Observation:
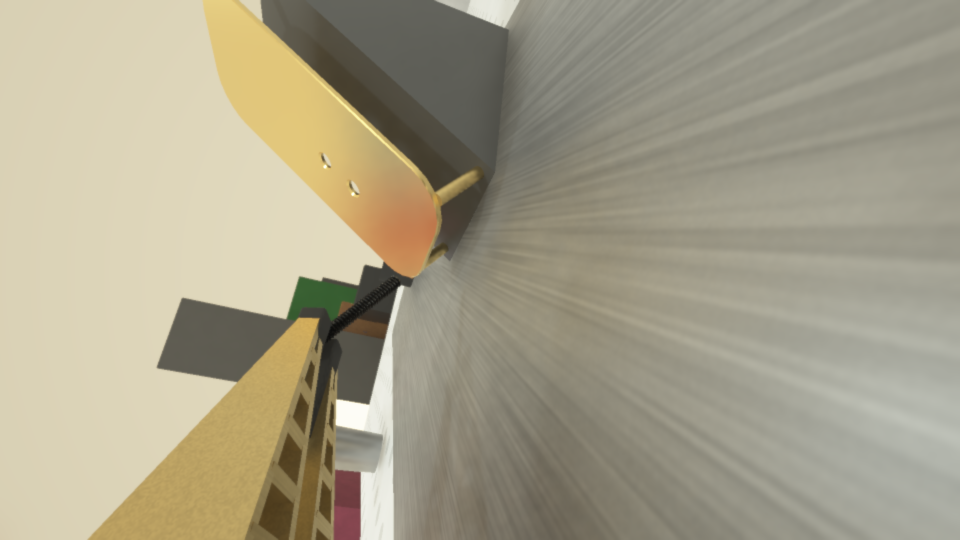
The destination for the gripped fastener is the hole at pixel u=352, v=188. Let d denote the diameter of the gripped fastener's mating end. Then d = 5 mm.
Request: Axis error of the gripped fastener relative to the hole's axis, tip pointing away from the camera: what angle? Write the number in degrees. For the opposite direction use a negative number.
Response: -1

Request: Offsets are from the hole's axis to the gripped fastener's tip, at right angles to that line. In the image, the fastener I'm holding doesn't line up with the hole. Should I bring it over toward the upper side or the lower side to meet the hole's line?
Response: upper

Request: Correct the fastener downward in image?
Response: No

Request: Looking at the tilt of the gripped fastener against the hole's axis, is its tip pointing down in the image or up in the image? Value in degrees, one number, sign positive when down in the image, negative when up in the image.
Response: 0

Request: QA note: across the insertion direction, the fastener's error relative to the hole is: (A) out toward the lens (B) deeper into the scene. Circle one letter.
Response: A

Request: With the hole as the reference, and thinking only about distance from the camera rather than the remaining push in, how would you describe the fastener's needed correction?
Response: Further from the camera
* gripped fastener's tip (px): [397, 280]
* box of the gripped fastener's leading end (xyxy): [392, 274, 401, 286]
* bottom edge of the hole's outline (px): [357, 195]
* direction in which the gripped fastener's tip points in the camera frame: [0.63, -0.55, 0.55]
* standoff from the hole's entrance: 15.4 mm
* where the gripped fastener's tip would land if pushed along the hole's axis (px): [426, 258]
